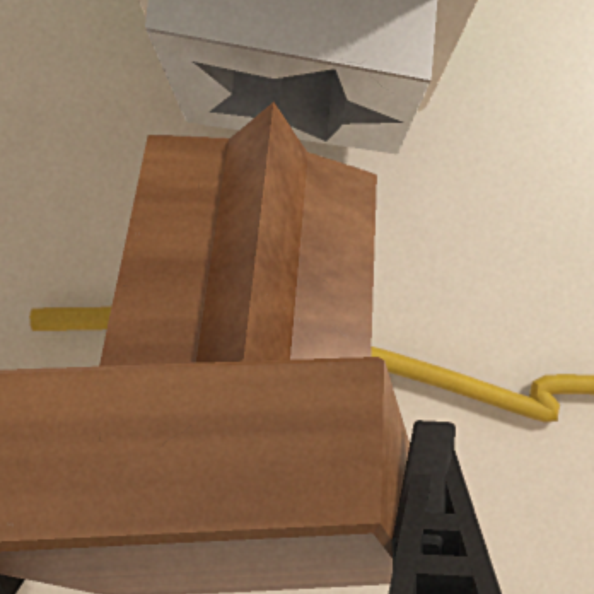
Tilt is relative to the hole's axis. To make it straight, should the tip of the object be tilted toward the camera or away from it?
The tip should be tilted 22° toward the camera.

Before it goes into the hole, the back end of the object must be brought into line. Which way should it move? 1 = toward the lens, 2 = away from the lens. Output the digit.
2

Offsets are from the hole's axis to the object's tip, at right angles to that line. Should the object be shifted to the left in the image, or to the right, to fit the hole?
It should be shifted to the right.

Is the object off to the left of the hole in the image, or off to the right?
It's off to the left.

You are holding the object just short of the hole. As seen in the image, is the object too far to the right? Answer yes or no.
No

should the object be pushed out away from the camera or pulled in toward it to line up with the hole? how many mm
pushed out away from the camera, 2 mm

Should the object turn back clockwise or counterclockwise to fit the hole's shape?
clockwise

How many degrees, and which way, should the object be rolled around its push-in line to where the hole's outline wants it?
14° clockwise.
